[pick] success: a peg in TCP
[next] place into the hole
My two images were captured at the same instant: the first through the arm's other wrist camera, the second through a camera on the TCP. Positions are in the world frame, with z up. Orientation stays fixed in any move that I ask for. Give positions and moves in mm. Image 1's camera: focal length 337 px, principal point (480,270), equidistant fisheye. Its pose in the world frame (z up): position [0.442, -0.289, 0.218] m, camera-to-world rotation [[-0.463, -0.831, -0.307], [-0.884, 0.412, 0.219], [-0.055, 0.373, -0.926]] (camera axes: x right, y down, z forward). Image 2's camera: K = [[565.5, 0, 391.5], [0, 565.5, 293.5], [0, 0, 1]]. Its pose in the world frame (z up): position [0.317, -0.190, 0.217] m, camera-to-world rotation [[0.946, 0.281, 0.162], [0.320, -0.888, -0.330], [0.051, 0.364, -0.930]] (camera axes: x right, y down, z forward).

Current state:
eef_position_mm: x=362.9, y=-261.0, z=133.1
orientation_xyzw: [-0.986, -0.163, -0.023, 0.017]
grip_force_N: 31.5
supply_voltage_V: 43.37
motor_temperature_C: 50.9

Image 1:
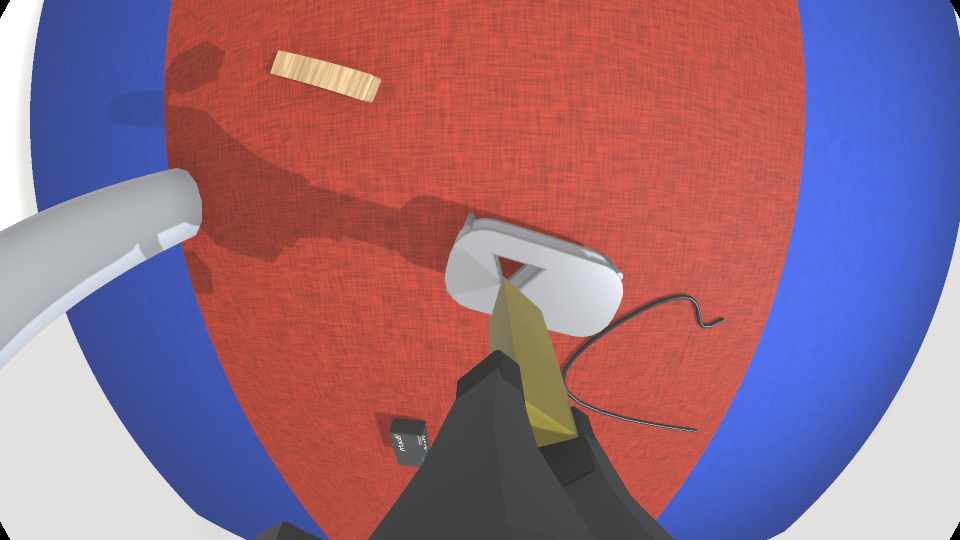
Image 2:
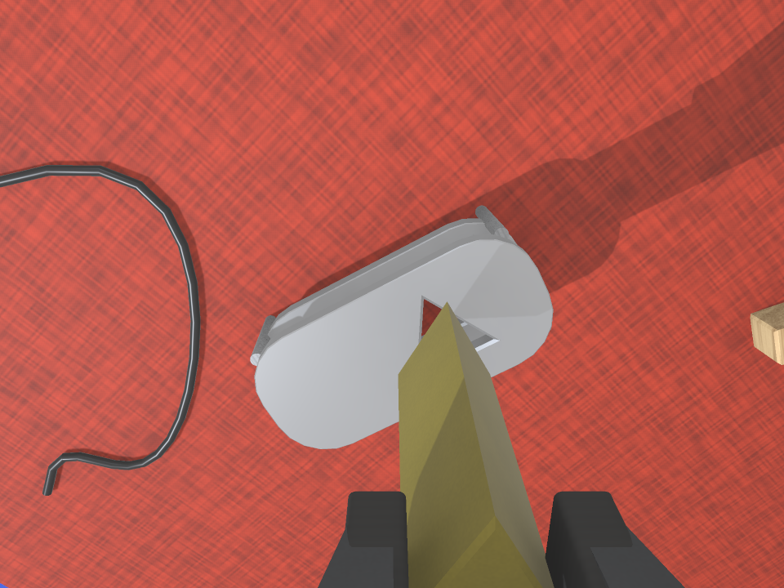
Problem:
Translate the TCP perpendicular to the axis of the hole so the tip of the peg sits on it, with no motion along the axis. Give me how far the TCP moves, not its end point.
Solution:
x=5.3, y=-5.0, z=0.0
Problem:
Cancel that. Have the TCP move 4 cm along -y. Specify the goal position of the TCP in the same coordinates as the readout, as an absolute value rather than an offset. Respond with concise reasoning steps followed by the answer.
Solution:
Now at x=362.9, y=-261.0, z=133.1
Move by x=0.0, y=-40.0, z=0.0
x: 362.9 + 0.0 = 362.9
y: -261.0 - 40.0 = -301.0
z: 133.1 + 0.0 = 133.1
So: x=362.9, y=-301.0, z=133.1
